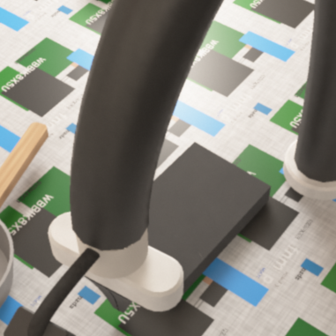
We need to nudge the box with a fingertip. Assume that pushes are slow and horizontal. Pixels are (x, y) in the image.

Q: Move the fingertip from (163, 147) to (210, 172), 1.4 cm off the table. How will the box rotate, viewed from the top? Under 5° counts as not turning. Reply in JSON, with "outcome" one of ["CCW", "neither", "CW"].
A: {"outcome": "CW"}
